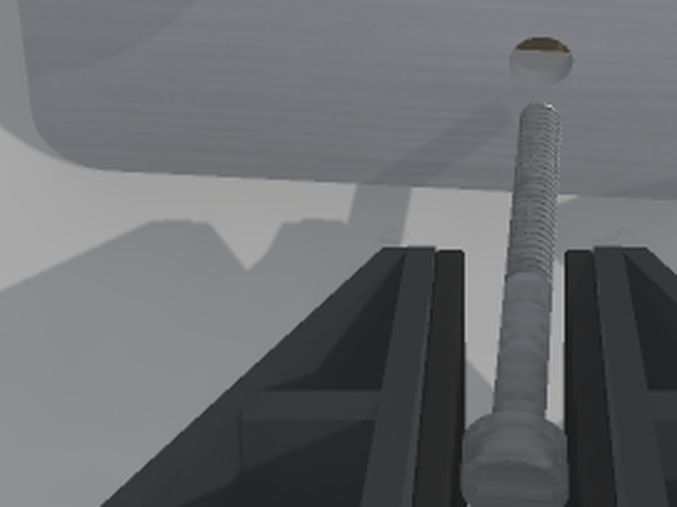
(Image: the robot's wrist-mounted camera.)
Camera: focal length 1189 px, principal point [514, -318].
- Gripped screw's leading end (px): [540, 117]
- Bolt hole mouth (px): [540, 62]
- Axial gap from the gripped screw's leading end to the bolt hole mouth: 3.0 mm
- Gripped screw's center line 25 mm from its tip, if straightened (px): [550, 479]
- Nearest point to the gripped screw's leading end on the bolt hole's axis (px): [541, 92]
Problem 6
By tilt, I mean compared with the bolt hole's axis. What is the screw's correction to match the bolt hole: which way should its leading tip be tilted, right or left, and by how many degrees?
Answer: Left, 4 degrees
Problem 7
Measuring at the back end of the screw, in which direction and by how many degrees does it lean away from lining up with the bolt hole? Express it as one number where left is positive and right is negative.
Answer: +4°
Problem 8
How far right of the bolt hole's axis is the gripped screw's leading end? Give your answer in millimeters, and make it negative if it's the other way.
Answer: -0.1
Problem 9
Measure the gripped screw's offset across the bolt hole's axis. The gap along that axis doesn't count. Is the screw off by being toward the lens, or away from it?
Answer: Away from the lens, 2.3 mm.
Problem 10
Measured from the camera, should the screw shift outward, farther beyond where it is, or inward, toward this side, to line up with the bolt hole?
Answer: Inward
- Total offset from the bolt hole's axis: 2.3 mm
